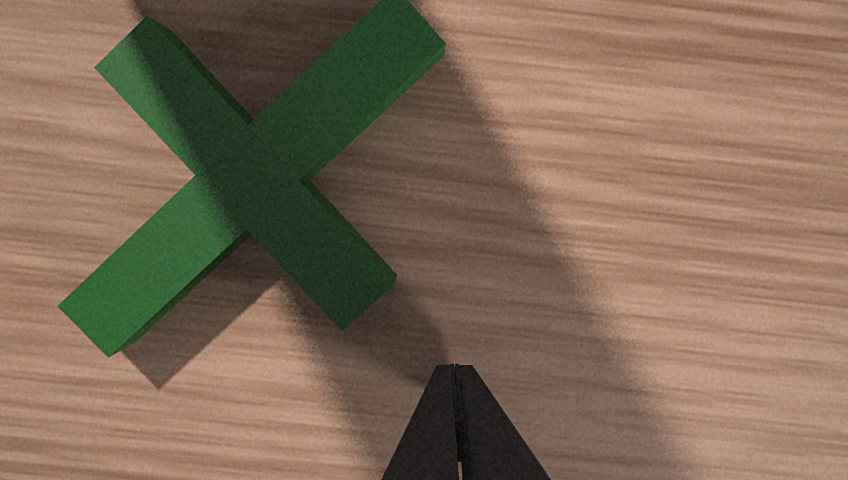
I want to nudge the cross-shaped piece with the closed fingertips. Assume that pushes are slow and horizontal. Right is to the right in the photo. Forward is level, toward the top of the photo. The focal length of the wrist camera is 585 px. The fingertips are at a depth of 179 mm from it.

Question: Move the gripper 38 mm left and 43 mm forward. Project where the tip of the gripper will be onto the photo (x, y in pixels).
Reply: (327, 244)

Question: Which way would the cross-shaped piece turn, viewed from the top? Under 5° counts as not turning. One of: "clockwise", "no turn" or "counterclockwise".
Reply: no turn
